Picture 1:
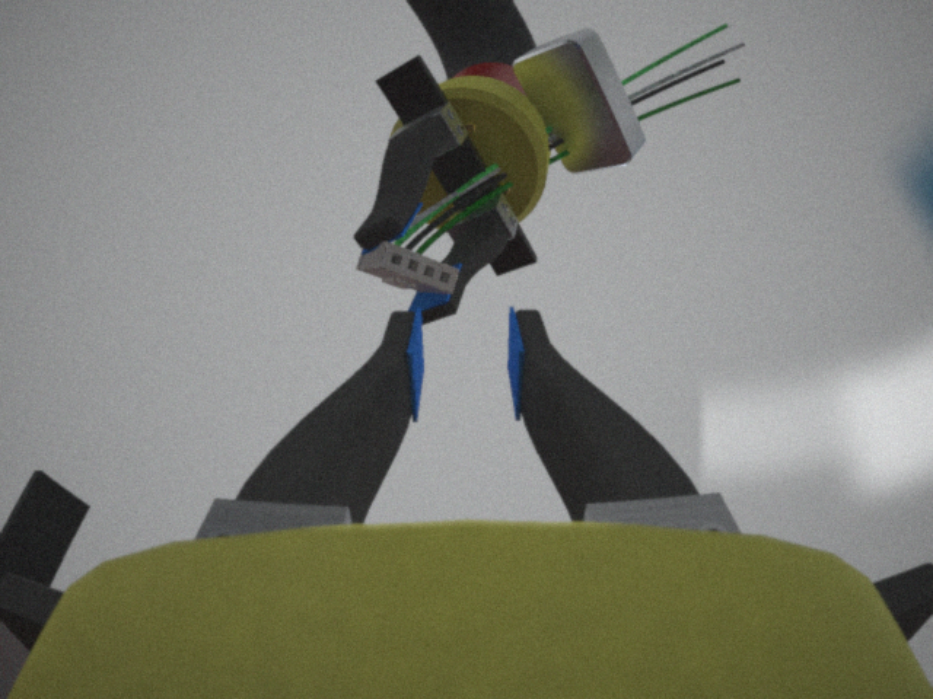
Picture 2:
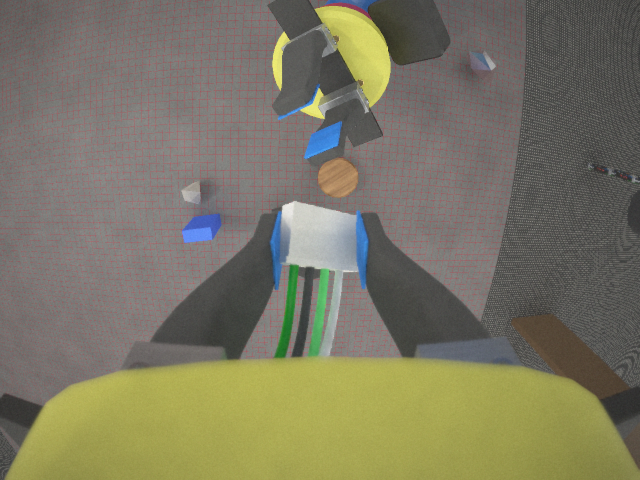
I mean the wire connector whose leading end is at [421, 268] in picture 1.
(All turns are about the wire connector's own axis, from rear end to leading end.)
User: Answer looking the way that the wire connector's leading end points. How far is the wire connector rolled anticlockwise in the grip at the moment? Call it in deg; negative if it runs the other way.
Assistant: -32

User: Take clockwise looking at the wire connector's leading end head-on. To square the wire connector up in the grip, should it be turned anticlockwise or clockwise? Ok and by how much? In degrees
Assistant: 32° clockwise

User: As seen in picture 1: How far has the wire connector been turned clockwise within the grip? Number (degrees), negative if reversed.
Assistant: -32
